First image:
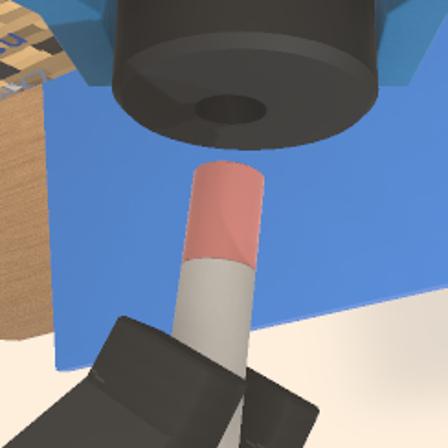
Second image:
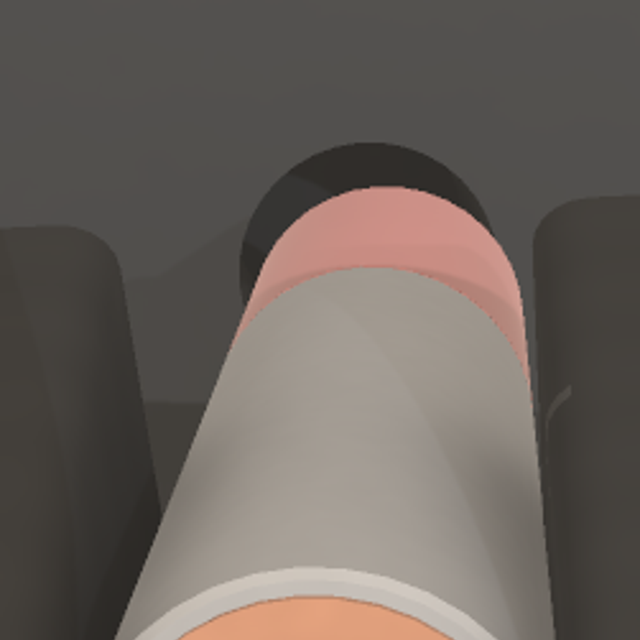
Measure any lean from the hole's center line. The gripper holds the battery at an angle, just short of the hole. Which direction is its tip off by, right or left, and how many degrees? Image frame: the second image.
Right, 6 degrees

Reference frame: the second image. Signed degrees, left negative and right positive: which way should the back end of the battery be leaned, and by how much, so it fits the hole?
+6°

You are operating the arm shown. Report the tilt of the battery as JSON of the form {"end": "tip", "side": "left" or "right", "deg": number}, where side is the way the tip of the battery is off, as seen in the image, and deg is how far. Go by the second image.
{"end": "tip", "side": "right", "deg": 6}

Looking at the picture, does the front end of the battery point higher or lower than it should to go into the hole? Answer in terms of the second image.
higher
